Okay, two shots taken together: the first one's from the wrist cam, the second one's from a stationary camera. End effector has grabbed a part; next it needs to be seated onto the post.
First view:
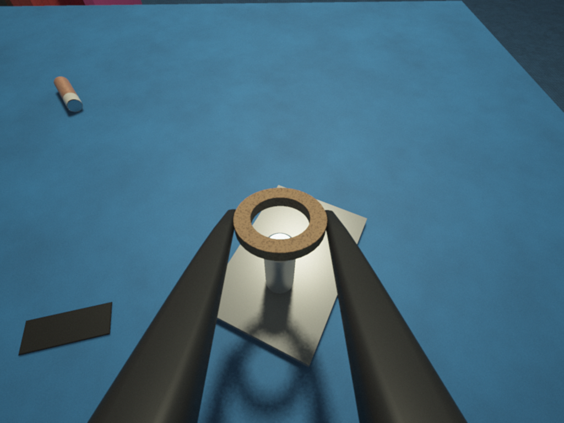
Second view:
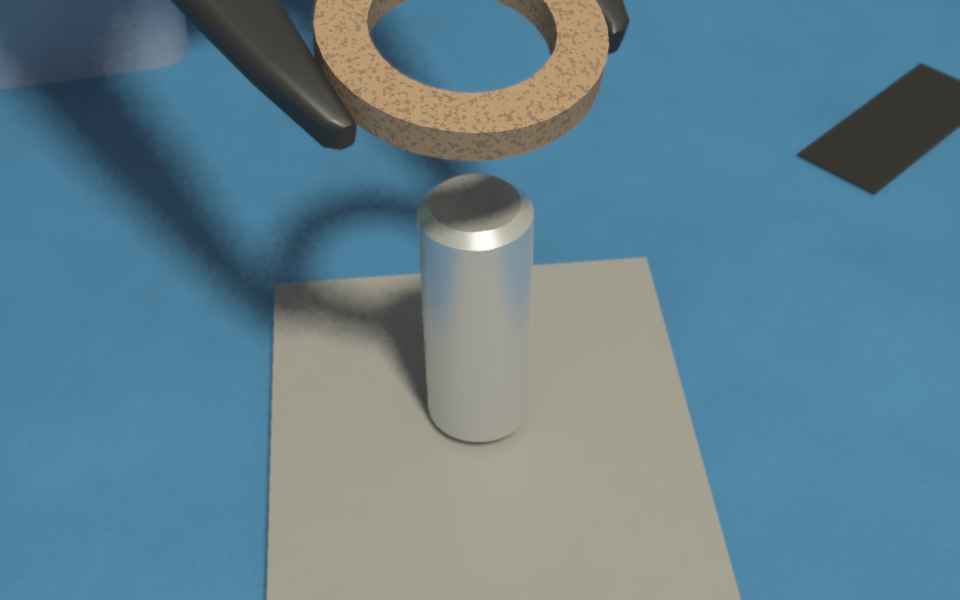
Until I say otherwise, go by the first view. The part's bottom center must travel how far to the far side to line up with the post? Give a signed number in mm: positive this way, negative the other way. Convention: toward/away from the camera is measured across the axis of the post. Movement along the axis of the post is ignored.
3.7

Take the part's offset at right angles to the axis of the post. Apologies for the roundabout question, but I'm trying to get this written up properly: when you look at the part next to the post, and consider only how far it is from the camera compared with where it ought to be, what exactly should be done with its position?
Move it farther from the camera

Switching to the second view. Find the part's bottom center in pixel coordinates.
(459, 55)

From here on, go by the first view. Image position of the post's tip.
(279, 245)

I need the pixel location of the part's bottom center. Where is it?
(280, 225)

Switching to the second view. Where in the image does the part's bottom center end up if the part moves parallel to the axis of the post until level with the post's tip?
(463, 190)

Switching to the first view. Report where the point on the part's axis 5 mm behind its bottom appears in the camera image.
(280, 218)

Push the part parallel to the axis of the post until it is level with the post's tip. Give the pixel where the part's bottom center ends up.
(280, 251)

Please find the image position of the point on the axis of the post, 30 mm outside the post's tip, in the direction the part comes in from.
(280, 213)

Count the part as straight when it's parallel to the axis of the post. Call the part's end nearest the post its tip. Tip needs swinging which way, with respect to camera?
Away from the camera.

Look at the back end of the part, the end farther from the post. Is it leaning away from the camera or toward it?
Away

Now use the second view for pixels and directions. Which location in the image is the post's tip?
(475, 202)

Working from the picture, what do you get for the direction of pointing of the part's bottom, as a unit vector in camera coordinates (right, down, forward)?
[-0.10, 0.60, 0.80]

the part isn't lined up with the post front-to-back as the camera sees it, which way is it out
back, away from the camera

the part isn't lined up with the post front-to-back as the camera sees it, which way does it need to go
forward, toward the camera

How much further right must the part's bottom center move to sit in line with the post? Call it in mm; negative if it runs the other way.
1.9

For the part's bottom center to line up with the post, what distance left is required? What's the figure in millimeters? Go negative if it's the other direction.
-1.9
